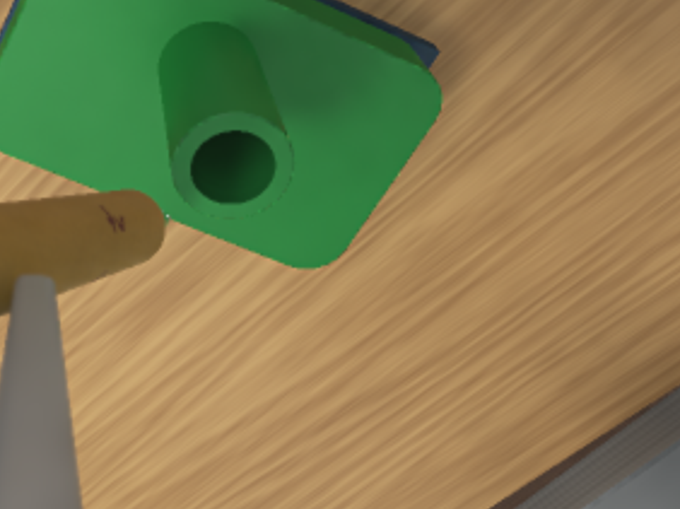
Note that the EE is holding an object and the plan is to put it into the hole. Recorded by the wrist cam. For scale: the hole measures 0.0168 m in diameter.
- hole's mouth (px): (233, 168)
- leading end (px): (167, 218)
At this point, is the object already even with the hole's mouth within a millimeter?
yes
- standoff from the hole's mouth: 0.5 mm
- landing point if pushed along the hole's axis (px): (167, 216)
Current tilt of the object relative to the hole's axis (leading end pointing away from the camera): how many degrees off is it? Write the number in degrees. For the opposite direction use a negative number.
32
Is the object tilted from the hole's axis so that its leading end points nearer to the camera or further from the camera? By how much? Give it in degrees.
further, 32 deg
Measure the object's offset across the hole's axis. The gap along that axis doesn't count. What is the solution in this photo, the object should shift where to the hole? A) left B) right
B
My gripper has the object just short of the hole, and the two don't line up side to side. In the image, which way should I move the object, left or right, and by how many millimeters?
Right, 14.6 mm
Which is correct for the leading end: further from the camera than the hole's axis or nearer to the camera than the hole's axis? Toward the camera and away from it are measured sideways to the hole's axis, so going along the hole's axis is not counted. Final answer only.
further
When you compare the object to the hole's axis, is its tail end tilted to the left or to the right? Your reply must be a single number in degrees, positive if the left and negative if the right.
13
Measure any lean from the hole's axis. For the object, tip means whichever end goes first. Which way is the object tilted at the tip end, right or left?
Right
